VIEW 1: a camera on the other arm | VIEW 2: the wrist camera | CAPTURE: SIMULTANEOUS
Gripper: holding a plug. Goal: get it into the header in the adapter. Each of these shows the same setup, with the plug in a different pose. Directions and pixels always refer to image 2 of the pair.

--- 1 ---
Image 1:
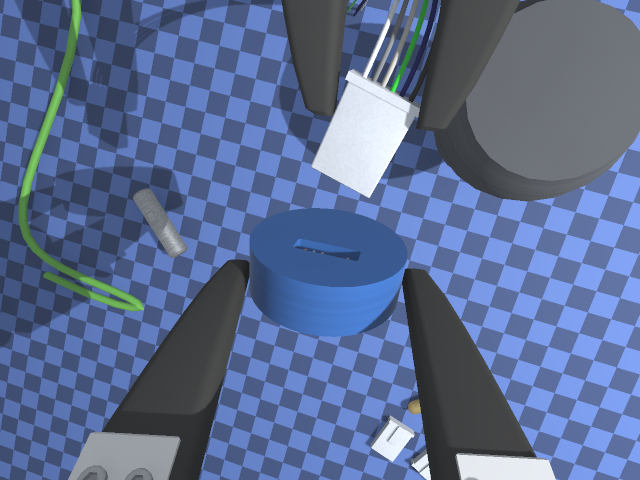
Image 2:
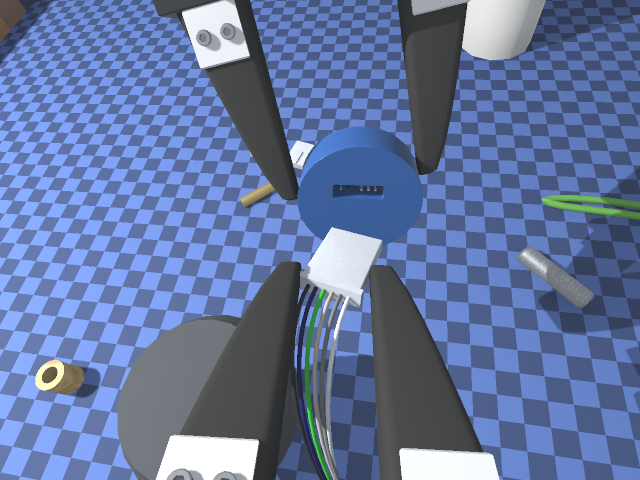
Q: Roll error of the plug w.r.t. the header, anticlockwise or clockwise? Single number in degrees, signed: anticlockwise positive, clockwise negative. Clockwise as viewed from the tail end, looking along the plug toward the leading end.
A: -0.5

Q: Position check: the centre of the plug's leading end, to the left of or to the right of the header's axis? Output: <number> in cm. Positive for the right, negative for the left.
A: -0.12

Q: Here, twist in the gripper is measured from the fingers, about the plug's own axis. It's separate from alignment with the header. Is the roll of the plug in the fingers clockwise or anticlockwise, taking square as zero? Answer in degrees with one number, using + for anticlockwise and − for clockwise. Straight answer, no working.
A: -0.7

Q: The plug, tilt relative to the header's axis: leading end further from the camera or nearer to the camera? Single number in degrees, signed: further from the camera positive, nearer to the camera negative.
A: 3.1

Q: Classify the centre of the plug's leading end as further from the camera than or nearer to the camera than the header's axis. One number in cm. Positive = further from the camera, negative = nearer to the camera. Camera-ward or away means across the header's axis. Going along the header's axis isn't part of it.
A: 0.63
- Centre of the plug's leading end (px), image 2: (356, 238)

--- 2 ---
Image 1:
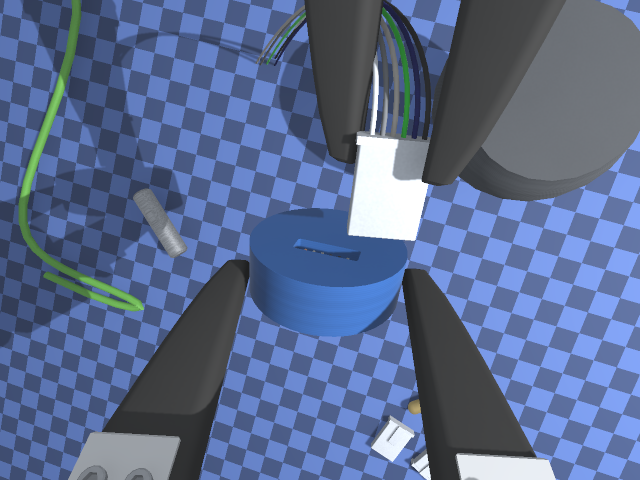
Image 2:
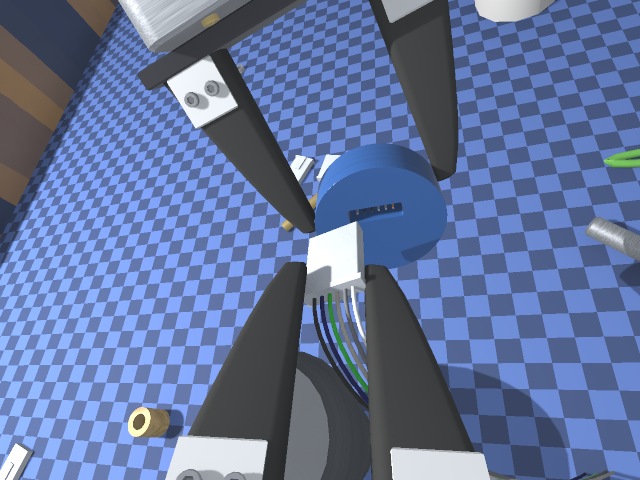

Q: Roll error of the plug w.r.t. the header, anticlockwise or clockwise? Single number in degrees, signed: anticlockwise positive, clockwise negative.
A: 14.3

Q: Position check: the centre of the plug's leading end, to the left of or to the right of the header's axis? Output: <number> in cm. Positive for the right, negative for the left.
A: -1.37

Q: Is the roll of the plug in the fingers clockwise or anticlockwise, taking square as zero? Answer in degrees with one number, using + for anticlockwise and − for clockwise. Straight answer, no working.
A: 28.5

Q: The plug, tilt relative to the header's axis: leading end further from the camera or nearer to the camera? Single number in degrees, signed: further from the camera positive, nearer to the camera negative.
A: 0.0

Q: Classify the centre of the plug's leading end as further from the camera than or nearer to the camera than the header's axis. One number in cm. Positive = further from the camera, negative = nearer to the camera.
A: 0.27
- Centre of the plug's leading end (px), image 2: (335, 234)

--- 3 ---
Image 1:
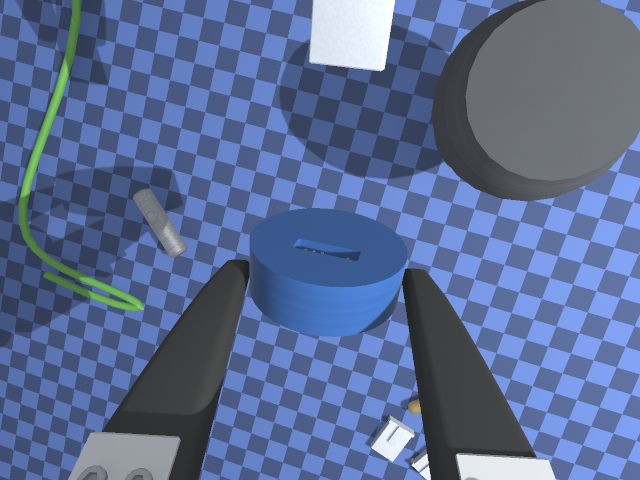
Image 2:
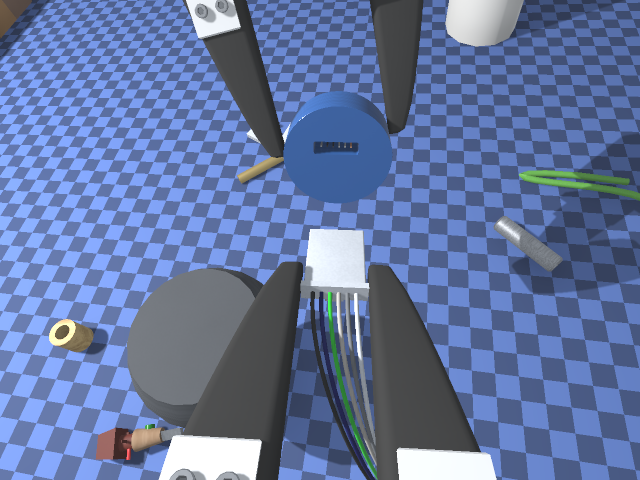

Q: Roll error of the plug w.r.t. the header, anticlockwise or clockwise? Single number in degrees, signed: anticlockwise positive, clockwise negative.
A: 0.0

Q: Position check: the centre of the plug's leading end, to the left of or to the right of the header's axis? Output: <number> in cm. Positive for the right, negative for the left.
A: 0.17

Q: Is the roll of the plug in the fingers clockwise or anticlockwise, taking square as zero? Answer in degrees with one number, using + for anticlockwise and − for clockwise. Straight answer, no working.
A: 0.0

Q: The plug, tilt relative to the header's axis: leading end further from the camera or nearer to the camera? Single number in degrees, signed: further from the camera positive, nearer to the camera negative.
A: 0.0

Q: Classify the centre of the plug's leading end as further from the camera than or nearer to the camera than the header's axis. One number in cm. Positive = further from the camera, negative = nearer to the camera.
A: 0.74
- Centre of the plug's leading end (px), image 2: (336, 234)

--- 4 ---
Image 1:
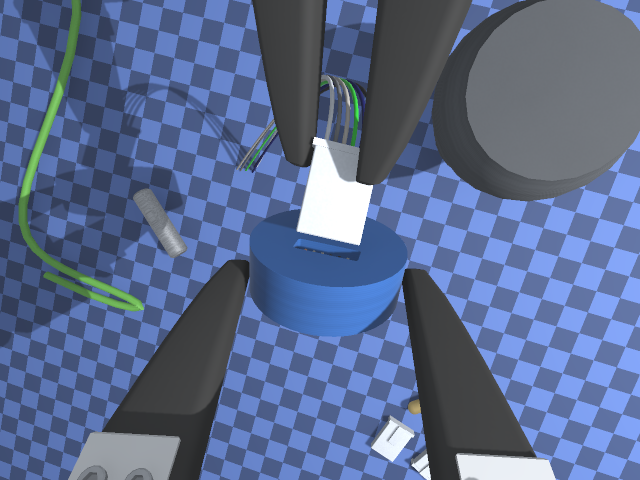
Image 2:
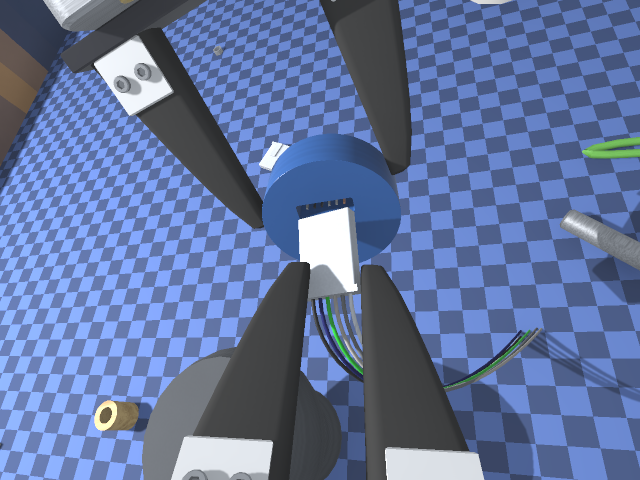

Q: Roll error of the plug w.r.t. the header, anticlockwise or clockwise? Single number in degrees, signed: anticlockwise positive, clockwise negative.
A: 15.4

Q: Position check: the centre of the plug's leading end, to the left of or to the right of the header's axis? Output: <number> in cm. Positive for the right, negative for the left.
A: 0.03

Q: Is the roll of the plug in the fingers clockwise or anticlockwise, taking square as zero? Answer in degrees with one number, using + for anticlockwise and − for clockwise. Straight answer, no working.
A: 26.9

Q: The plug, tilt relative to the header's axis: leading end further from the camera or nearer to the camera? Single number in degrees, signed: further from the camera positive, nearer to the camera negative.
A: -28.3

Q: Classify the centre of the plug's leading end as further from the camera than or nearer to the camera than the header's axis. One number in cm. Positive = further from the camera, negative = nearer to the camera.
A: 0.00
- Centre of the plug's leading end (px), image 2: (325, 215)

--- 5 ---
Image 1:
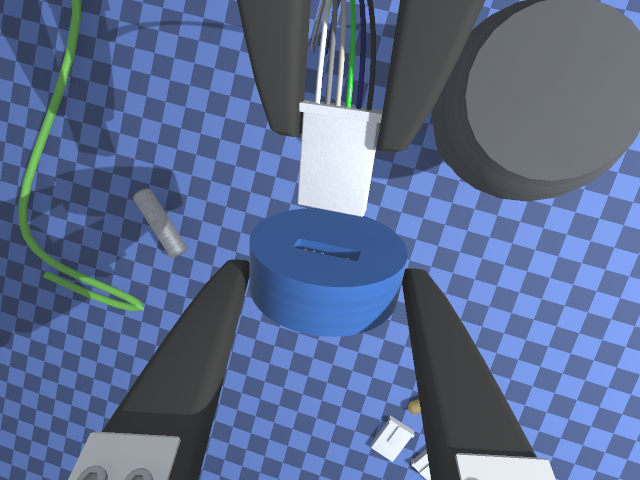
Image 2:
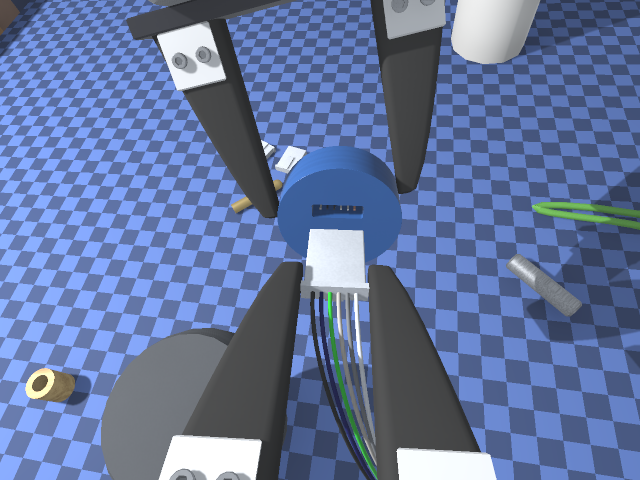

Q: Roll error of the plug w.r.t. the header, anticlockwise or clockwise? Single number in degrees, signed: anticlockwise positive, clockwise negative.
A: 0.0

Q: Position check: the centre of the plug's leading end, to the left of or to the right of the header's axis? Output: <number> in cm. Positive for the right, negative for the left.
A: 0.00

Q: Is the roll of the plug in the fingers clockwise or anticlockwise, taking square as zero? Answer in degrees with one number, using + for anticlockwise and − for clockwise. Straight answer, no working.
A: 0.0

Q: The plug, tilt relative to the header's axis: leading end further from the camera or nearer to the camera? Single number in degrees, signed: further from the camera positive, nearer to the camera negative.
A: 0.0

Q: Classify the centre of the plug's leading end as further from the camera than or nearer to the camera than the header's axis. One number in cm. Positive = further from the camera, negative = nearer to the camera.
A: 0.00
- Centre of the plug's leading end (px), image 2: (336, 234)
